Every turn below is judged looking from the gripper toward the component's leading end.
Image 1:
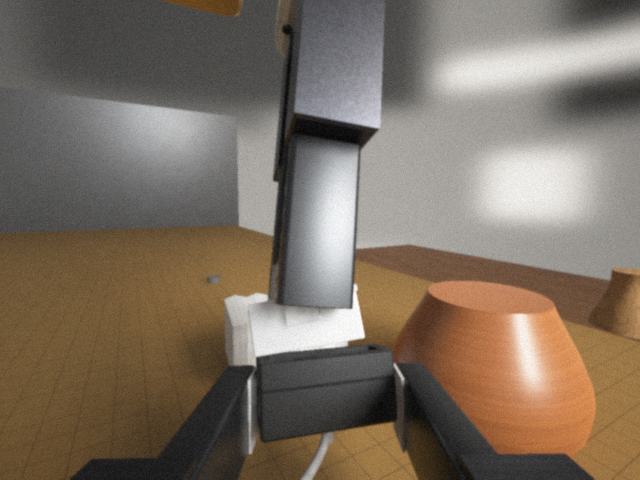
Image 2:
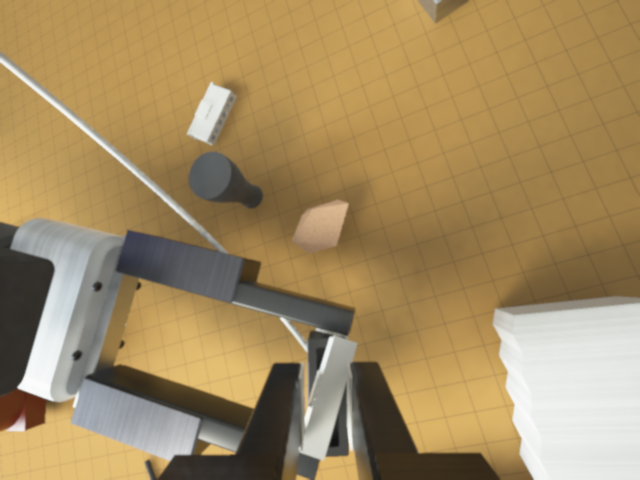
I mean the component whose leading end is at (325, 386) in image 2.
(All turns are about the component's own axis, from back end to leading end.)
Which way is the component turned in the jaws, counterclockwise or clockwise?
Clockwise
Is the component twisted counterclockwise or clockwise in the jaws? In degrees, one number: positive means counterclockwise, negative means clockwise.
-19
